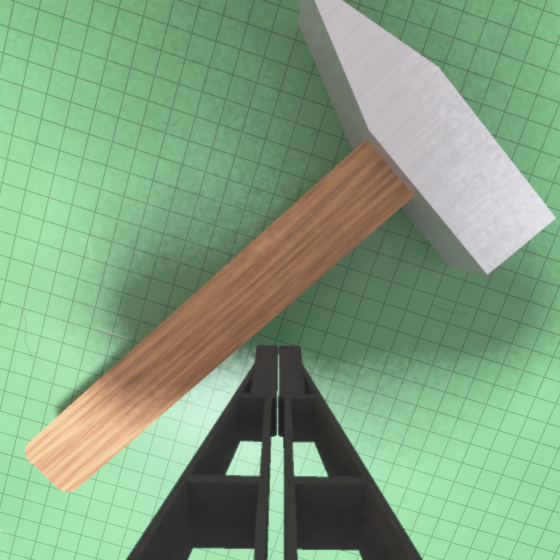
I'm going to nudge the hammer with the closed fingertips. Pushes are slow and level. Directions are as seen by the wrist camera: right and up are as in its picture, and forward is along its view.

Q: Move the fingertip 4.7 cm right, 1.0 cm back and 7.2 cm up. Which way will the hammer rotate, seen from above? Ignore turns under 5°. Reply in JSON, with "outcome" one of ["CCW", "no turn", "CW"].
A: {"outcome": "CW"}
